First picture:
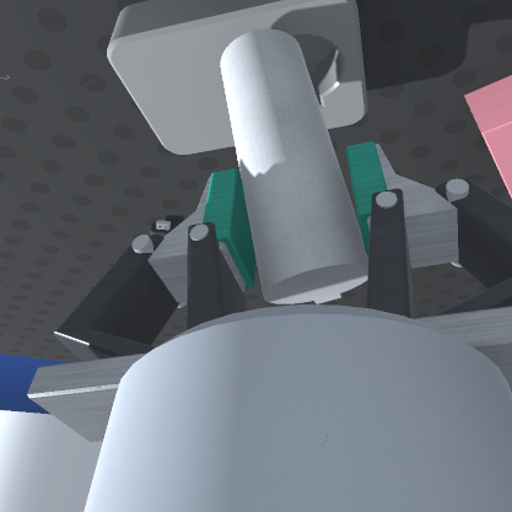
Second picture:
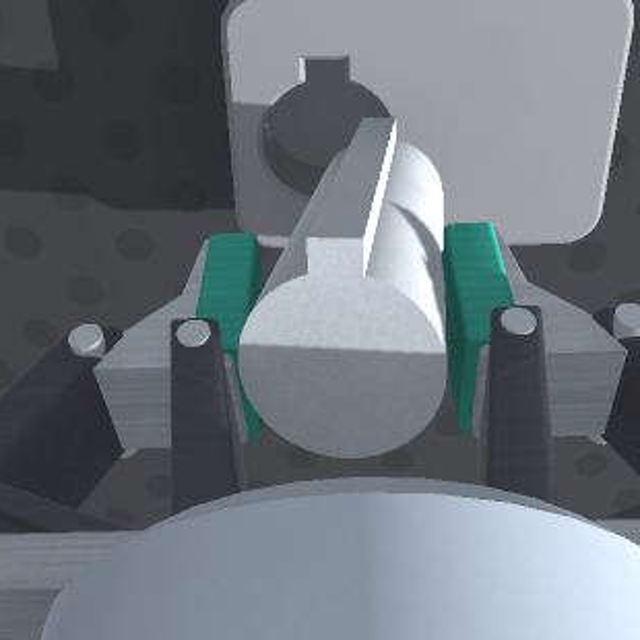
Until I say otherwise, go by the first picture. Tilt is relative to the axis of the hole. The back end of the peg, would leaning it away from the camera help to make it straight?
No
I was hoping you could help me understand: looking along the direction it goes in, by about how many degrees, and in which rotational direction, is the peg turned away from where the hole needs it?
2° counterclockwise
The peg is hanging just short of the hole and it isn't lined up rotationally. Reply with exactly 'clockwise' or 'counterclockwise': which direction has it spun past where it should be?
counterclockwise
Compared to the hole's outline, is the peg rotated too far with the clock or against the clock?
against
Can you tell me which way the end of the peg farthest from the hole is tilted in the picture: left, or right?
Right
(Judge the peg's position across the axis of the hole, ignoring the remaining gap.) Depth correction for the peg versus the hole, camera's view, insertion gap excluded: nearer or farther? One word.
farther
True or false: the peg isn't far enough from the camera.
True
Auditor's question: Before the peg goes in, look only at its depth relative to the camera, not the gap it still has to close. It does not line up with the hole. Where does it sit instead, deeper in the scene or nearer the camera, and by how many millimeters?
Nearer the camera, 9.7 mm
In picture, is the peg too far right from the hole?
No
